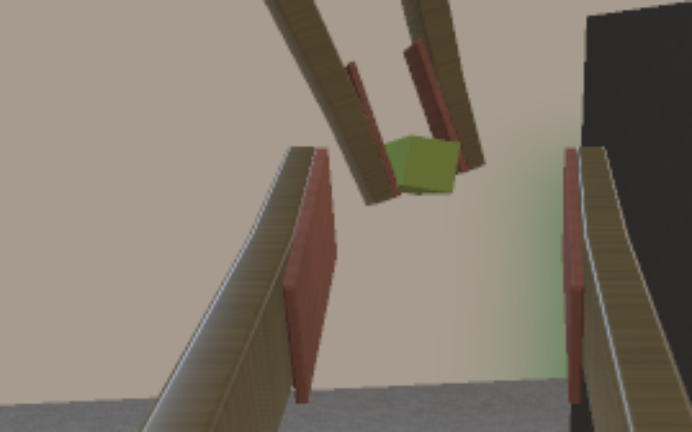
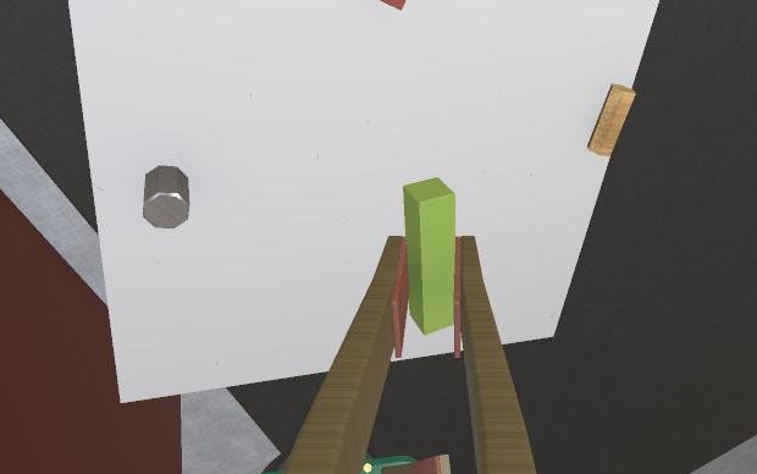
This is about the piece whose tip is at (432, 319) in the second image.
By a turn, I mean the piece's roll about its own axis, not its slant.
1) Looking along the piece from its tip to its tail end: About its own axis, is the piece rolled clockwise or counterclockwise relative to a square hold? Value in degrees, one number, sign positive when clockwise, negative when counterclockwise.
29
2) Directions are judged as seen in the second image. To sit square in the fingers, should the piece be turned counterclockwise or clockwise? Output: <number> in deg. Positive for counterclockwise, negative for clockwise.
-29
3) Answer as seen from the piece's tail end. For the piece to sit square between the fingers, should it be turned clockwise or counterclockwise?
clockwise
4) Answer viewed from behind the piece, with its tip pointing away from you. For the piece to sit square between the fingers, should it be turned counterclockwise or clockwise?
clockwise
